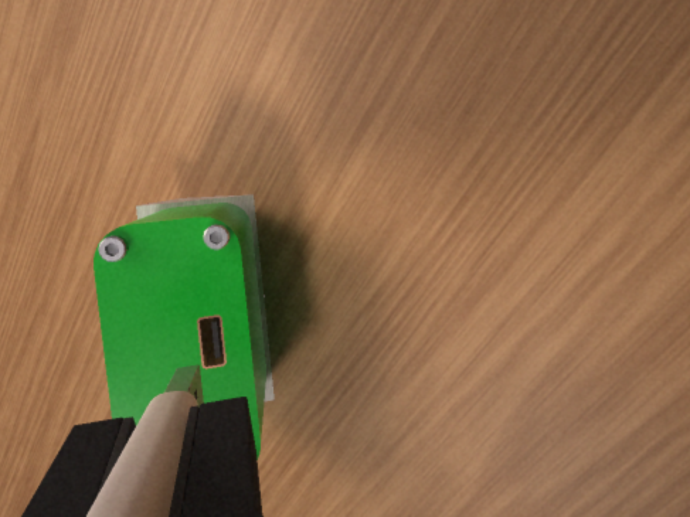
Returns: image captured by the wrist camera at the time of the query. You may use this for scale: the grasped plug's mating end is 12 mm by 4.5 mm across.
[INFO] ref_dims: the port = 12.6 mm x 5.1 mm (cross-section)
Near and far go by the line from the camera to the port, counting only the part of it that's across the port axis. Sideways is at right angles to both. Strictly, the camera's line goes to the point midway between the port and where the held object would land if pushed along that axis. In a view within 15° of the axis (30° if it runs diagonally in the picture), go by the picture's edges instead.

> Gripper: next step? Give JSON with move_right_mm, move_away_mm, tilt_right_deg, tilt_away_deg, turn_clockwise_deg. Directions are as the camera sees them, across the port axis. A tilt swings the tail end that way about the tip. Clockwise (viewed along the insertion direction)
{"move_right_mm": -0.1, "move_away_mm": 0.2, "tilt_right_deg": 0, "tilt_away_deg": 0, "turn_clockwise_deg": 0}
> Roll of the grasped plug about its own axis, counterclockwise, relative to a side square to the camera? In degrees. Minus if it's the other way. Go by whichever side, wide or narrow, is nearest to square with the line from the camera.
+27
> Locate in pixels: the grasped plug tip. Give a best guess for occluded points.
(191, 394)
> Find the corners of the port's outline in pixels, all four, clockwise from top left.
(199, 319), (219, 316), (224, 363), (204, 367)
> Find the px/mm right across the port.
3.9
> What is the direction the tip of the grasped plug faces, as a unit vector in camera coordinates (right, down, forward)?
[-0.15, -0.03, 0.99]
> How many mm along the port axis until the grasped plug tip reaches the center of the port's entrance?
25.8 mm
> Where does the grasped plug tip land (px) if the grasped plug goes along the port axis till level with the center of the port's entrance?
(212, 341)
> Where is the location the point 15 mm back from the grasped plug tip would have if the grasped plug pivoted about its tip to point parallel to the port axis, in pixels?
(171, 443)
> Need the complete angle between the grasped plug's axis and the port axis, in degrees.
0°
